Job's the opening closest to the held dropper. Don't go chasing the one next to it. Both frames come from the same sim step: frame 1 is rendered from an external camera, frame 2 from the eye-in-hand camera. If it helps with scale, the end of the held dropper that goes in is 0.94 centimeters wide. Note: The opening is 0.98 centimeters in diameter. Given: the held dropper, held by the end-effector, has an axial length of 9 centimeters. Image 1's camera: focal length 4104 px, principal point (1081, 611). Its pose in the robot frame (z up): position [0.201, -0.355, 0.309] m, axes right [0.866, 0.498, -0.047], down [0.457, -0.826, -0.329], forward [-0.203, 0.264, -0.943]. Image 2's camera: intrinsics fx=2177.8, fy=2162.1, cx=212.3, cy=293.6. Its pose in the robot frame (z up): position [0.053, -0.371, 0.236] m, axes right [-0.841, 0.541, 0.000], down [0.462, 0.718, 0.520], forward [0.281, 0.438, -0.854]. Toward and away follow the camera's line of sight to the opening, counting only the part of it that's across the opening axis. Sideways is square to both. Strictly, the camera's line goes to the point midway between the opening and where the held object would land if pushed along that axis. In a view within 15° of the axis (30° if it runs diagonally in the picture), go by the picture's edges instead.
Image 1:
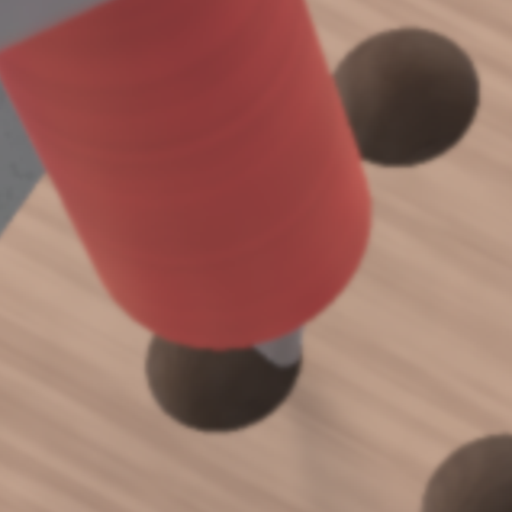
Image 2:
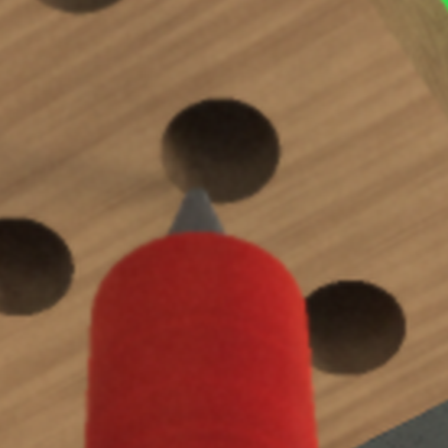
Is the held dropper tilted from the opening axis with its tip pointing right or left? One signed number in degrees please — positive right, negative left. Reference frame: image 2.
-1
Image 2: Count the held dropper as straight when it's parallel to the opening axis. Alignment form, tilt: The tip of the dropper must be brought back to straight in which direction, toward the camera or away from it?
The tip must be brought back 4° away from the camera.
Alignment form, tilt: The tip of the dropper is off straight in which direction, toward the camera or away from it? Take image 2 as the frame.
The tip is off straight by 4° toward the camera.
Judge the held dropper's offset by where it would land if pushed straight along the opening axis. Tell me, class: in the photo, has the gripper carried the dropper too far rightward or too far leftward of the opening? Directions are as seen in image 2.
It has carried it too far leftward.
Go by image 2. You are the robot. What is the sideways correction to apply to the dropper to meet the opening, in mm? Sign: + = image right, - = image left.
+2.0 mm
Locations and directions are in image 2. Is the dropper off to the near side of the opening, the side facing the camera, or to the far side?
far
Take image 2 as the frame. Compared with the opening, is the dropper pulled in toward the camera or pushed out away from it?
Pushed out
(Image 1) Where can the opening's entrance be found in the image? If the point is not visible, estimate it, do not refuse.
(224, 359)
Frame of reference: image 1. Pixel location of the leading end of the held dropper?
(285, 351)
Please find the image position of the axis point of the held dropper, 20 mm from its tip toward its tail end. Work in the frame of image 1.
(222, 200)
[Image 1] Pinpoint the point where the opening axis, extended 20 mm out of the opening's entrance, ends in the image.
(138, 223)
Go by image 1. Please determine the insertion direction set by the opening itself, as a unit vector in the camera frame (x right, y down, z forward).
[0.05, 0.33, 0.94]
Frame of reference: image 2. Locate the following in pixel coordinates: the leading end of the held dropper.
(196, 197)
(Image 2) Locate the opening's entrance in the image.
(220, 151)
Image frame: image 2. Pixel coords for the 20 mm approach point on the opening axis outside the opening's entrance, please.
(220, 277)
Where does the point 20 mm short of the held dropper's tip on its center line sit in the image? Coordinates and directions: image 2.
(198, 341)
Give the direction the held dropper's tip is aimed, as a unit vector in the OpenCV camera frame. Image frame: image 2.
[-0.02, -0.57, 0.82]
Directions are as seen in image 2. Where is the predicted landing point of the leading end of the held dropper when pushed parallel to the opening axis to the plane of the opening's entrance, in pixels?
(196, 190)
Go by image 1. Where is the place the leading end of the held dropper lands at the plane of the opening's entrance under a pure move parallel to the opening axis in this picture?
(290, 359)
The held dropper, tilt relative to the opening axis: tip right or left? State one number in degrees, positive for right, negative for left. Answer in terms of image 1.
-4
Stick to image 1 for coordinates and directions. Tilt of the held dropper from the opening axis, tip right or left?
left
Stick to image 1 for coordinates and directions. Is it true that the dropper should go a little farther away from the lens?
Yes
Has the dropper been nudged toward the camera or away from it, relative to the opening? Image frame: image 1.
Toward it
